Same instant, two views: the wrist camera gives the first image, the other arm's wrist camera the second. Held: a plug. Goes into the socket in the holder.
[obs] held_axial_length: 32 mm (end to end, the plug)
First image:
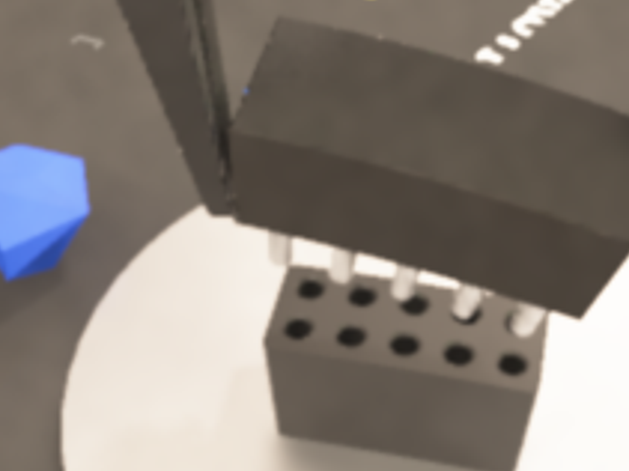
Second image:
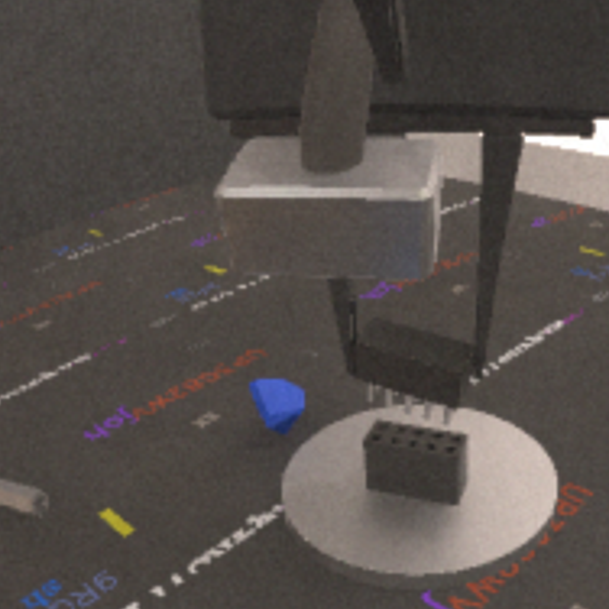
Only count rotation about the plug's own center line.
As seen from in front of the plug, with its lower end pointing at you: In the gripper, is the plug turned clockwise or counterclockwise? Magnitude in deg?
16 degrees counterclockwise

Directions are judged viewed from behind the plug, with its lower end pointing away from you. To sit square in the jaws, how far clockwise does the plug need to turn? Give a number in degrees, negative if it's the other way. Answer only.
-16

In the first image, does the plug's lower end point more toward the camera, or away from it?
away

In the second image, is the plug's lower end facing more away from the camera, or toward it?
away

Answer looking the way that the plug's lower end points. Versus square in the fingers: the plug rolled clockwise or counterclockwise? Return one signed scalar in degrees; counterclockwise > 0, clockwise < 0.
-16

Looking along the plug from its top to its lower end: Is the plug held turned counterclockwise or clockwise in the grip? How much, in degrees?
16 degrees clockwise
